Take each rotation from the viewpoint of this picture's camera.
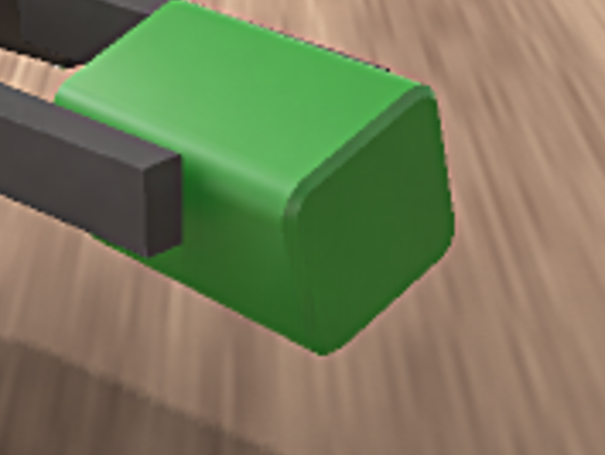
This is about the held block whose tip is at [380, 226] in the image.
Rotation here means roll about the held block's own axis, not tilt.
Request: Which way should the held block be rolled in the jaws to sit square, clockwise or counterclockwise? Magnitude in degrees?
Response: Clockwise, 18 deg
